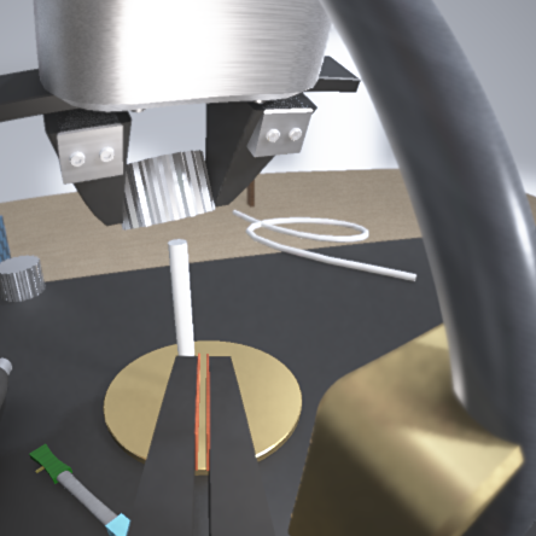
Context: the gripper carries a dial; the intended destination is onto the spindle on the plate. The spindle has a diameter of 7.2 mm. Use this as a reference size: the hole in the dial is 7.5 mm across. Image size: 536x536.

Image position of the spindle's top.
(177, 242)
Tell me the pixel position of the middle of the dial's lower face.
(168, 218)
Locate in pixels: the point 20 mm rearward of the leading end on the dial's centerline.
(157, 167)
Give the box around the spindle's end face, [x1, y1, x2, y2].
[168, 239, 186, 245]
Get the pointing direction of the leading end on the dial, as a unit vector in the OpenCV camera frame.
[0.21, 0.95, 0.22]
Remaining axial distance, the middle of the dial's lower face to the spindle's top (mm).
9.2 mm
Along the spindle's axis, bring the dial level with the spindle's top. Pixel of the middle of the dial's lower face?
(170, 241)
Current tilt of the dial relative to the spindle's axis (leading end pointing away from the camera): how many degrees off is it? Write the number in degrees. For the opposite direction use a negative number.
-14
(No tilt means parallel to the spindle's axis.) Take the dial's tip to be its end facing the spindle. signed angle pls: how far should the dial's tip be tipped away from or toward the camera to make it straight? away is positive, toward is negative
+14°
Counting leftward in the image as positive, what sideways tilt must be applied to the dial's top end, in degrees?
-8°
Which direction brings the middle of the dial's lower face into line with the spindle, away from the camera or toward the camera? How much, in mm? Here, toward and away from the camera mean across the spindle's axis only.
Toward, 1.5 mm
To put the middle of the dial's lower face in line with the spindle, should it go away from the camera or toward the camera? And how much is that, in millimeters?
Toward, 1.5 mm
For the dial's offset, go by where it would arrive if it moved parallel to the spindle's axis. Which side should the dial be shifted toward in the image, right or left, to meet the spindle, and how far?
Right, 2.6 mm
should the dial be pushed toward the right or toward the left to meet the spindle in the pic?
toward the right
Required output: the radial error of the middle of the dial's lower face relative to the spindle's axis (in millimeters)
3.0 mm
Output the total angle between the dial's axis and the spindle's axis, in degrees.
16 degrees
